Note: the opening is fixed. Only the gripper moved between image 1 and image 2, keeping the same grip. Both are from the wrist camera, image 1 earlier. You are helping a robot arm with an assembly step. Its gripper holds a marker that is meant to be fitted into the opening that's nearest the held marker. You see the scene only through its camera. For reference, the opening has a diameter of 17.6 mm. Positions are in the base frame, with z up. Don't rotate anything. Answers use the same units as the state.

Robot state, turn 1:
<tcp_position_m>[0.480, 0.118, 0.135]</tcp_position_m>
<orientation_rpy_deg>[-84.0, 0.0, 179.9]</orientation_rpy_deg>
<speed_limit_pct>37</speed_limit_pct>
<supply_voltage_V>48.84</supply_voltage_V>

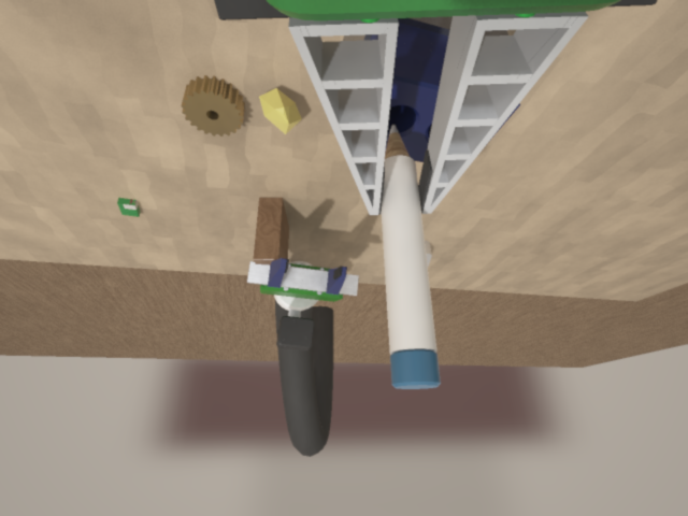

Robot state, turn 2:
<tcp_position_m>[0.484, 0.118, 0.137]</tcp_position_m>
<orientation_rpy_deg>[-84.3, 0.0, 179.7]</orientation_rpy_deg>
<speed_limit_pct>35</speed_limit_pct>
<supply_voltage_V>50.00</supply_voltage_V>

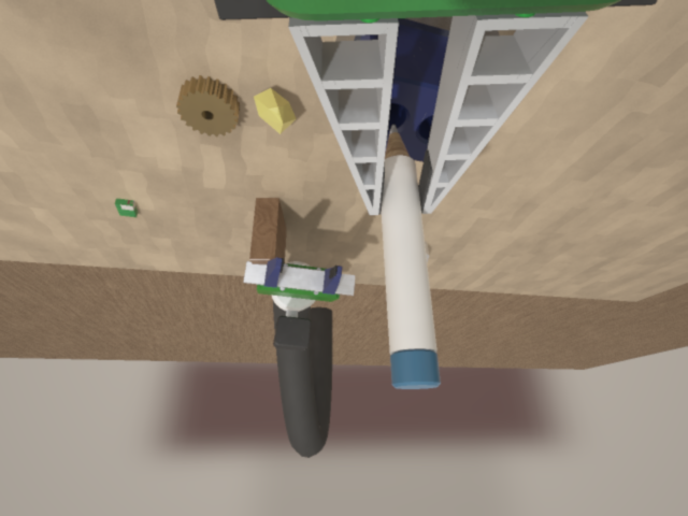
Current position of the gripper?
[0.484, 0.118, 0.137]

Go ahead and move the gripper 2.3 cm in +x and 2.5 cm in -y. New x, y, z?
[0.507, 0.093, 0.137]

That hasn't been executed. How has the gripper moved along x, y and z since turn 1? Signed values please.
[0.004, 0.000, 0.002]
